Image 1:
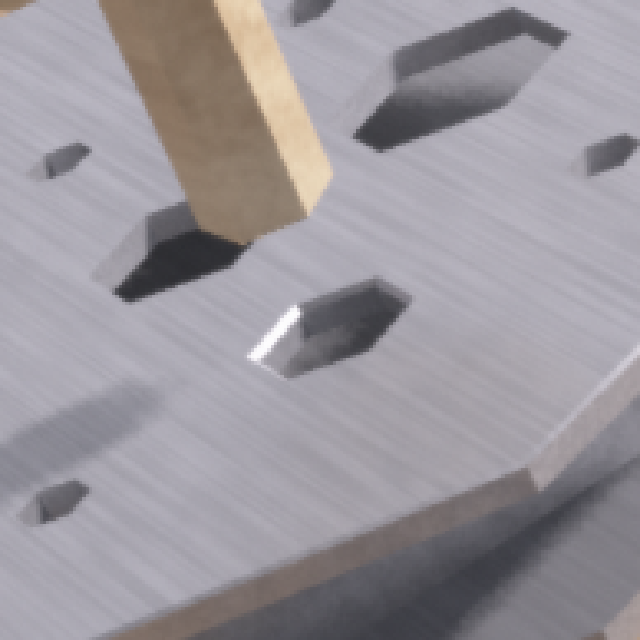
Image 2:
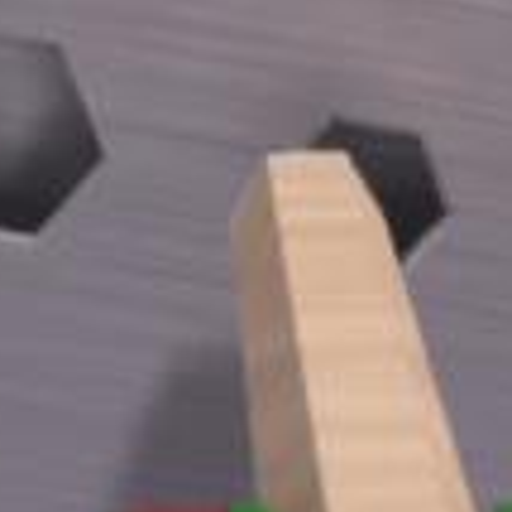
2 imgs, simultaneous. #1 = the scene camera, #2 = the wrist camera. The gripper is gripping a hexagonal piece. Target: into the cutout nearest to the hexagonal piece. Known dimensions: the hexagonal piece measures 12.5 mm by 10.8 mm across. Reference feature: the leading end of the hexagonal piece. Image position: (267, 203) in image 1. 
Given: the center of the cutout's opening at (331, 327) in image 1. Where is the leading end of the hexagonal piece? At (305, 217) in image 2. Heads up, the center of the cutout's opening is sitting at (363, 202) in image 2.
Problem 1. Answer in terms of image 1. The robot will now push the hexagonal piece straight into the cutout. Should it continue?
No. Tilt the hexagonal piece's rear end 4.9° to the far side, pivoting on its tip. Turn it 10.3° clockwise, as seen from its rear end. Shift the hexagonal piece 4.8 mm to the near side. Then guide it straight in.
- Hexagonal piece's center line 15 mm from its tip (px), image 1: (204, 59)
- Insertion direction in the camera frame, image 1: [0.40, 0.77, 0.50]
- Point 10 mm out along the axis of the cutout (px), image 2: (362, 234)
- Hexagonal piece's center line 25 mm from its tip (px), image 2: (326, 316)
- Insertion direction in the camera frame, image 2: [0.00, -0.32, 0.95]
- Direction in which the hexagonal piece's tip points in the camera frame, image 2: [-0.09, -0.34, 0.94]
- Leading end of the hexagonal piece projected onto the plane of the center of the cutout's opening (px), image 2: (309, 182)
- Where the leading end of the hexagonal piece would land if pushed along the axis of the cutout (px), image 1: (317, 309)
